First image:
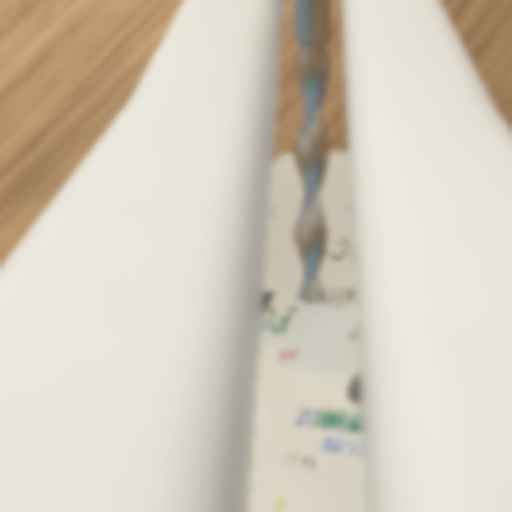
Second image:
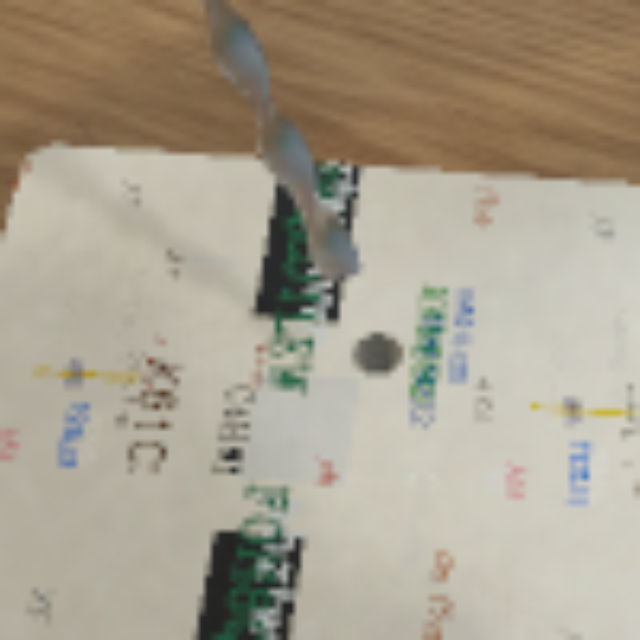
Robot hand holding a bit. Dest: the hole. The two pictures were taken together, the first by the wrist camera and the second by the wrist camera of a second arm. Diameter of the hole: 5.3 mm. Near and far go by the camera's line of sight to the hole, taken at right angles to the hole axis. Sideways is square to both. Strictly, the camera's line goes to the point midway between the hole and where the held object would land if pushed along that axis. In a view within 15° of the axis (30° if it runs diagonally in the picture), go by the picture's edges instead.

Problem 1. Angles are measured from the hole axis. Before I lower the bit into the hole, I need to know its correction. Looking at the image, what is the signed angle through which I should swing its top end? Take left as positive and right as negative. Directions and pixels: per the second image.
-19°
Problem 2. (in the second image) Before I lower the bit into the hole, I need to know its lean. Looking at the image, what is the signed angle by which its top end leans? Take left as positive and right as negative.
19°
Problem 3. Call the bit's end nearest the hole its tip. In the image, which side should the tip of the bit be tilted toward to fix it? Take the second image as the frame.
Left
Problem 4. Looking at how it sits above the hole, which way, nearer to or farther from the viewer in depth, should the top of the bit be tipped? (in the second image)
Toward the viewer
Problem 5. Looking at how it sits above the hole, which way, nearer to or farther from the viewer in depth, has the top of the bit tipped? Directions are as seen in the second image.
Away from the viewer
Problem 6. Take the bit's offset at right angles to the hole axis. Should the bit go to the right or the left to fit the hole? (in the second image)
It should go to the right.
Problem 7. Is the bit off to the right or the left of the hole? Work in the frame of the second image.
It's off to the left.
